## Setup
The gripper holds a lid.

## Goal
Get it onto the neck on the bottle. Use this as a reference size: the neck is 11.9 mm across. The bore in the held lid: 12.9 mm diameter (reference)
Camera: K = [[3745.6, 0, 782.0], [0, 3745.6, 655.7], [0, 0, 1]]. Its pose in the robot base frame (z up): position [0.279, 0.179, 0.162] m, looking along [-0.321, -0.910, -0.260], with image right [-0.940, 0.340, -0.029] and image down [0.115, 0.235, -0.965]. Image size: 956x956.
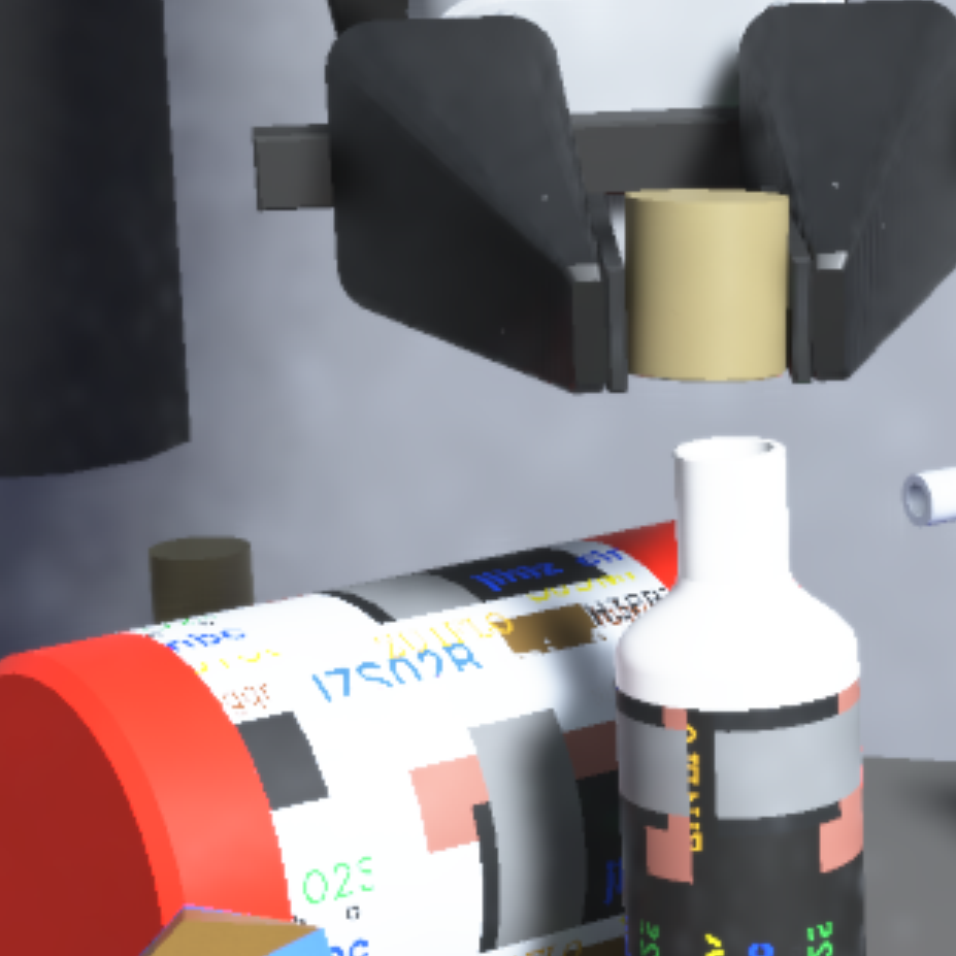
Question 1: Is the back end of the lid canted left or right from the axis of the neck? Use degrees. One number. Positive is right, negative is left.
2.9

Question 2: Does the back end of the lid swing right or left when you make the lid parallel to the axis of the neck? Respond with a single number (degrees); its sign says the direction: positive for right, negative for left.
-2.9

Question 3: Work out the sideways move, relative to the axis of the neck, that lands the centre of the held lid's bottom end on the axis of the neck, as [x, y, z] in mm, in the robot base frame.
[-1.8, 2.0, 0.0]

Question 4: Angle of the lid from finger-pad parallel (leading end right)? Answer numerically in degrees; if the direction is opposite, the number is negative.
-3.2

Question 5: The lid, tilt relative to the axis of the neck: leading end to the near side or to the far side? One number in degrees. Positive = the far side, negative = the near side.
-3.3

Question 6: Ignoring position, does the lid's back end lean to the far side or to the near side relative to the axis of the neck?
Far side

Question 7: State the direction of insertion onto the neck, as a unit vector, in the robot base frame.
[0.00, 0.00, -1.00]

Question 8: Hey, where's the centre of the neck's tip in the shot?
(729, 448)

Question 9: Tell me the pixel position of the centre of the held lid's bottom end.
(704, 371)

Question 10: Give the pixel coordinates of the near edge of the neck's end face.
(729, 459)

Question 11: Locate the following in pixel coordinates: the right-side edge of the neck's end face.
(784, 446)

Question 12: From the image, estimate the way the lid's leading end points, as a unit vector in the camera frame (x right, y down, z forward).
[-0.02, 0.98, 0.20]

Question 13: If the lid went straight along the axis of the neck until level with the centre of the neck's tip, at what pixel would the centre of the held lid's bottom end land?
(706, 446)
